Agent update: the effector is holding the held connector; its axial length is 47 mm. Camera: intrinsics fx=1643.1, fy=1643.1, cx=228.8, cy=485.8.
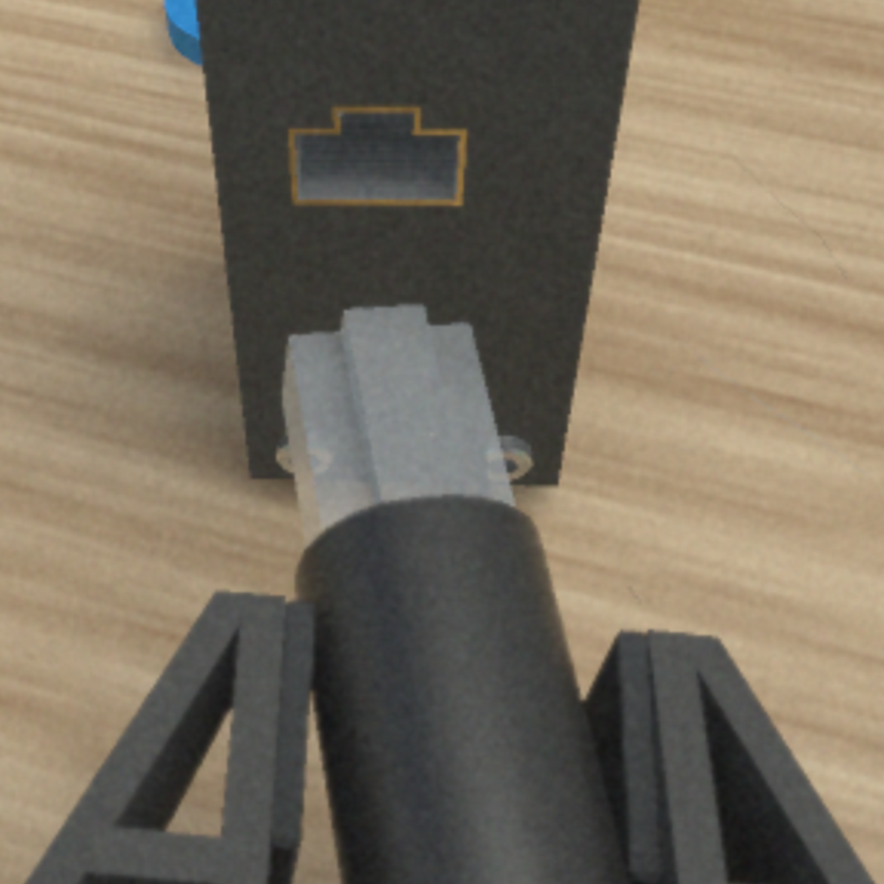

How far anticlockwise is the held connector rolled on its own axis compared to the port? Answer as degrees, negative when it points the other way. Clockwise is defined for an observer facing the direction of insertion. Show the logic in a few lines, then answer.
Across its tip, its midline runs from (284, 364) to (461, 352)
Matched to the port, that would run from (284, 371) to (462, 346)
So it's rolled about 7° clockwise
=> -7
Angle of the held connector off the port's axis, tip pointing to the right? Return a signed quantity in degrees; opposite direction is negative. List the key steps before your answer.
Tip at (373, 358)
30 mm back along its center line: (462, 792)
If it were straight, that would be at (354, 794)
The difference has a component of 107.5 px to the right
At about 18.37 px/mm, that's 107.5 / 18.37 = 5.9 mm
Its rear end leans asin(5.9 / 30) = 11° that way, so its tip points to the left
=> -11
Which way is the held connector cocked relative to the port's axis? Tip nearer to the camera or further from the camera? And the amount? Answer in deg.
1 degree nearer
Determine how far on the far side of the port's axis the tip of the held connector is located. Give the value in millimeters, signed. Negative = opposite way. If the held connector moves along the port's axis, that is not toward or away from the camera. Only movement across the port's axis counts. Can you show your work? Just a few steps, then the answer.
Tip at (373, 358), port at (376, 167)
Gap along the axis ≈ 20.7 mm
Pushed straight in, it lands at (383, 128)
Its miss has a component of 39.3 px nearer to the camera
Scale that way ≈ 9.92 px/mm
Offset = 39.3 / 9.92 = 4.0 mm
=> -4.0
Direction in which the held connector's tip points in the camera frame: [-0.11, -0.83, 0.54]
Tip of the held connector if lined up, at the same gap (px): (366, 395)
